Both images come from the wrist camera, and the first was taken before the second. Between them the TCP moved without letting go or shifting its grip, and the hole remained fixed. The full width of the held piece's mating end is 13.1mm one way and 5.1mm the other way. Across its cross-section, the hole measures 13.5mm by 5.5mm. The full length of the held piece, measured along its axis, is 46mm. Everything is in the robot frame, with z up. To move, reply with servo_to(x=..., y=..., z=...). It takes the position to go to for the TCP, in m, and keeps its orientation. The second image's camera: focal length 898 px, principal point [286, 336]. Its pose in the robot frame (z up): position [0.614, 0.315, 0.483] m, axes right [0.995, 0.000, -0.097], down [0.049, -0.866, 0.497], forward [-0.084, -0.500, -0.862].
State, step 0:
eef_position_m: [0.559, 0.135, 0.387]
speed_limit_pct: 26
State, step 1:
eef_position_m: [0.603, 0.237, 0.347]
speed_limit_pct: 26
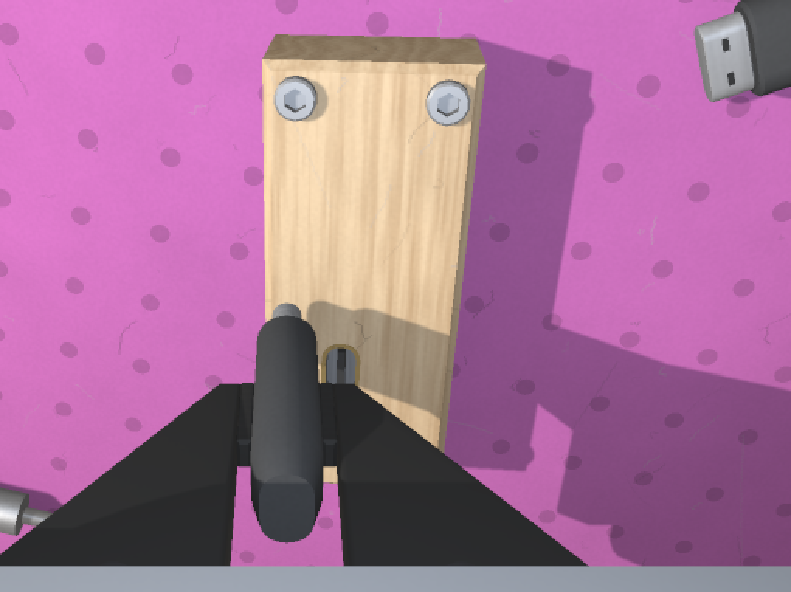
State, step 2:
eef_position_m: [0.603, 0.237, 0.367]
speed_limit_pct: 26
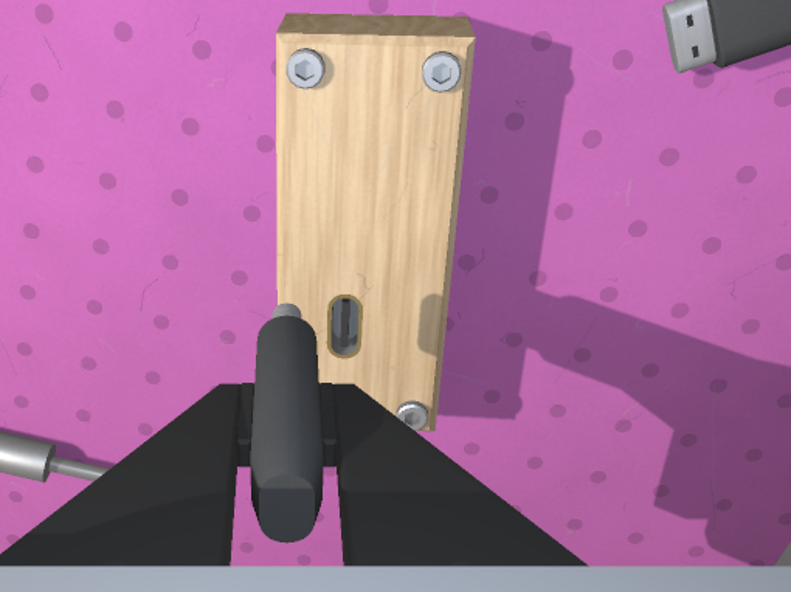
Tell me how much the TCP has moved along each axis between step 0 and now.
[0.044, 0.102, -0.020]
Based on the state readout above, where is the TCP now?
[0.603, 0.237, 0.367]
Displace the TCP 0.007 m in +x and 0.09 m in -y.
servo_to(x=0.610, y=0.147, z=0.367)
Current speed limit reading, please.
26%
